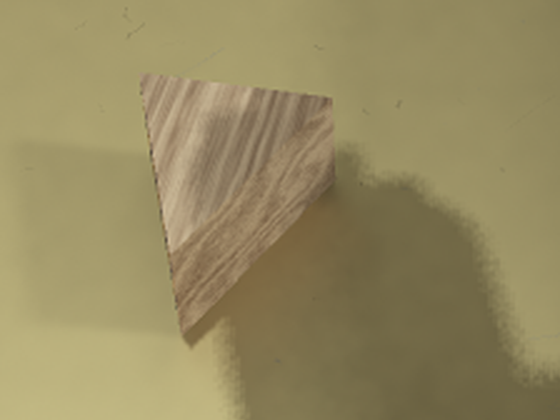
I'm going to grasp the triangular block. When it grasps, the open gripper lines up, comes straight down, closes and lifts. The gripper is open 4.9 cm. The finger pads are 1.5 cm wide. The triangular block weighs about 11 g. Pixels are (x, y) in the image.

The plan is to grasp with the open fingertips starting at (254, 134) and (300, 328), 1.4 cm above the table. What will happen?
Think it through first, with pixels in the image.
Way in: a finger hits the triangular block at (291, 98).
Answer: A finger hits the triangular block on the way in.
